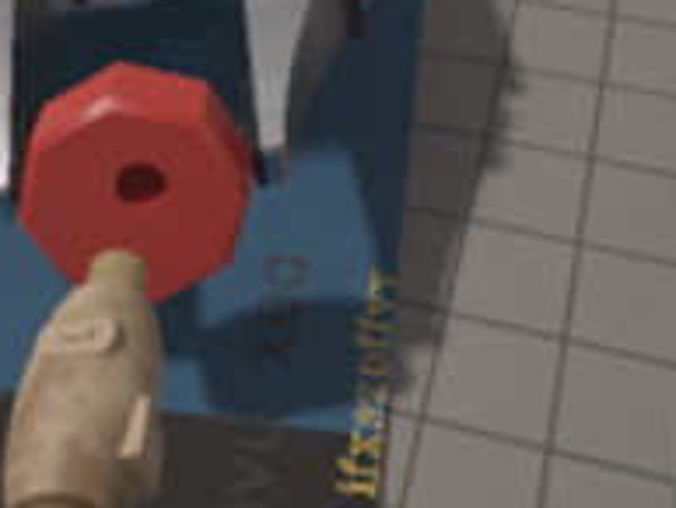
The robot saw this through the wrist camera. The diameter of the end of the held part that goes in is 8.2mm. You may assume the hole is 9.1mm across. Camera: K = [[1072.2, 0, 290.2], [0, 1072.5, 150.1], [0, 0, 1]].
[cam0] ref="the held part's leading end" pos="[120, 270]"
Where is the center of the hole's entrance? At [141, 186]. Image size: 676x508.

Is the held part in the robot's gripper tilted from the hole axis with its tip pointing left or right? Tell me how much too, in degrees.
right, 1°
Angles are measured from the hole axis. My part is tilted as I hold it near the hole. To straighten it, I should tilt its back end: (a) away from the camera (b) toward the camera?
b
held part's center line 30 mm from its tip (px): [81, 439]
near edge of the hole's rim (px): [146, 163]
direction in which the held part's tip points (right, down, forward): [0.03, -0.60, 0.80]
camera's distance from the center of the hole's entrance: 18.3 cm
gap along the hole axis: 29 mm
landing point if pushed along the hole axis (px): [140, 176]
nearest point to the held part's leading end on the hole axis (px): [121, 281]
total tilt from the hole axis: 11°
